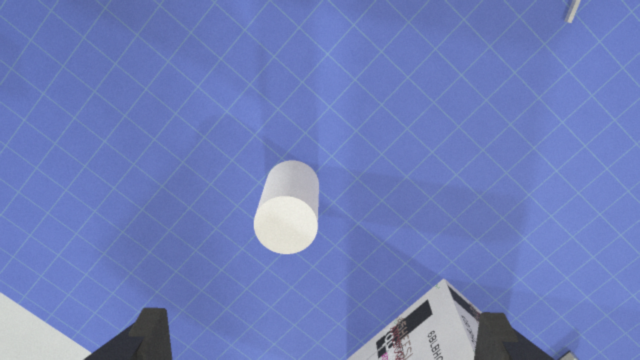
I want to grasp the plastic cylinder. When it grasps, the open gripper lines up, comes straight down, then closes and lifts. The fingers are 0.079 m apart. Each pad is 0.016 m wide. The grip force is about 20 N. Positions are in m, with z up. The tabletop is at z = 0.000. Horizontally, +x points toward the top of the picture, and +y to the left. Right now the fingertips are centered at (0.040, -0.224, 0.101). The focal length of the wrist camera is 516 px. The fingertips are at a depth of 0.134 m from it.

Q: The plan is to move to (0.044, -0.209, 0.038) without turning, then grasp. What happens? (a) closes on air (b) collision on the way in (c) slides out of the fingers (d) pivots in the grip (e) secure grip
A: e
